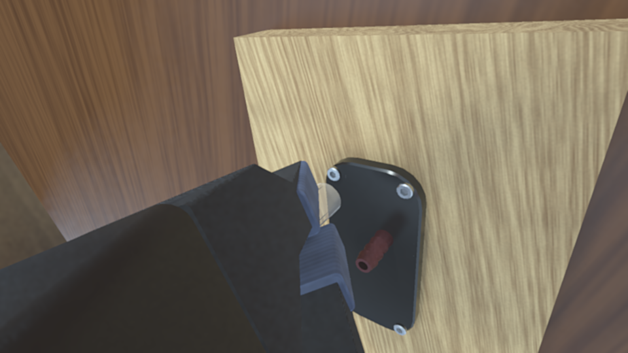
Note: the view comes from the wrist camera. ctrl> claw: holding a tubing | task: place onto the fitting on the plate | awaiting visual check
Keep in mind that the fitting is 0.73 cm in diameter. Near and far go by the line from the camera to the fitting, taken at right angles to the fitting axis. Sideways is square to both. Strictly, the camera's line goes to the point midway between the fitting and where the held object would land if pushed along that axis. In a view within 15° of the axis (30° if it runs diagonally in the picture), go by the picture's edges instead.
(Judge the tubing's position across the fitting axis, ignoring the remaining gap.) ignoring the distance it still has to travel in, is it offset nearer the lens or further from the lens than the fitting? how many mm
nearer the lens, 13 mm
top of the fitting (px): [363, 265]
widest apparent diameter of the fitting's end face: 17 px
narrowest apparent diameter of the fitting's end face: 11 px
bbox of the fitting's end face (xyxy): [355, 258, 370, 272]
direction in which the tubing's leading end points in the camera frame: [0.57, -0.44, 0.69]
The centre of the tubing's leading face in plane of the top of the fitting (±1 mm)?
yes
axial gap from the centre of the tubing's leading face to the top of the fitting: 0 mm
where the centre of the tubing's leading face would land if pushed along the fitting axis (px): [327, 196]
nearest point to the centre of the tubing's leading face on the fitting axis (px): [362, 266]
